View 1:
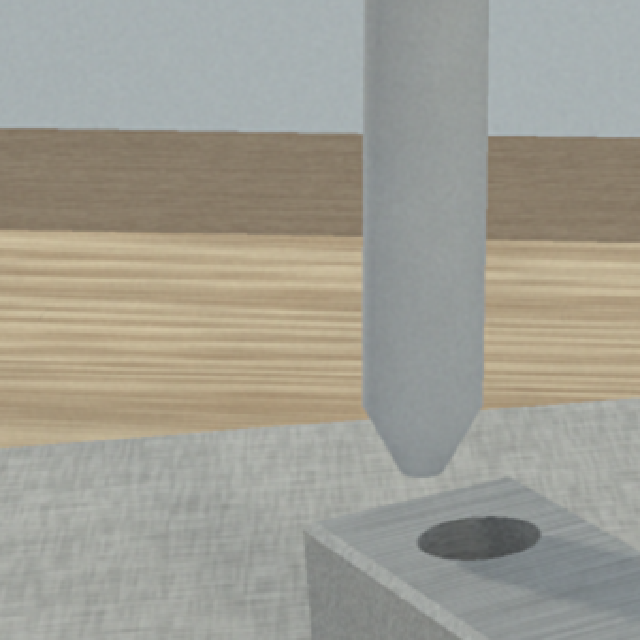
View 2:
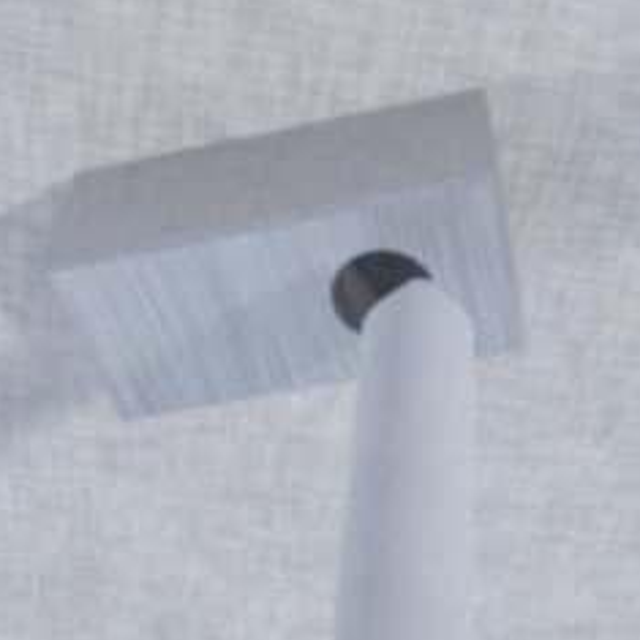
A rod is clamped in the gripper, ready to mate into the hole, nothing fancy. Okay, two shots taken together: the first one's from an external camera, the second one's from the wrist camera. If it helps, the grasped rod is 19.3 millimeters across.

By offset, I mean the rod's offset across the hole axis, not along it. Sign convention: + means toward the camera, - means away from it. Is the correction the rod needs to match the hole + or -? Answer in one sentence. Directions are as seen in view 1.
The correction is +.
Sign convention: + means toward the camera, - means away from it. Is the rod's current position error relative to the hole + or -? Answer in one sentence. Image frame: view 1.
The error is -.
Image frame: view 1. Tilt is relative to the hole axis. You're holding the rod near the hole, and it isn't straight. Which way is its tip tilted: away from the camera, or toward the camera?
away
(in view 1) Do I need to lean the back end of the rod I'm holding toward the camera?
No.
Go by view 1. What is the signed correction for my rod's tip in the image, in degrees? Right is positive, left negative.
4°
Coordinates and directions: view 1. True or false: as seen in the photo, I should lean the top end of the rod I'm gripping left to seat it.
True
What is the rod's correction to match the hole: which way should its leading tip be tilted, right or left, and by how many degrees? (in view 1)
Right, 4 degrees
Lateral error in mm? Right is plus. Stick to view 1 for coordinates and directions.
-8.6 mm
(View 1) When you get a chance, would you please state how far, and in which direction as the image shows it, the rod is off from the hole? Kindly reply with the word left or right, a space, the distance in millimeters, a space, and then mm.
left 8.6 mm
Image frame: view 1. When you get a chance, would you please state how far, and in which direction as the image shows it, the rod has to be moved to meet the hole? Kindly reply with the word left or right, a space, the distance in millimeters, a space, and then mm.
right 8.6 mm
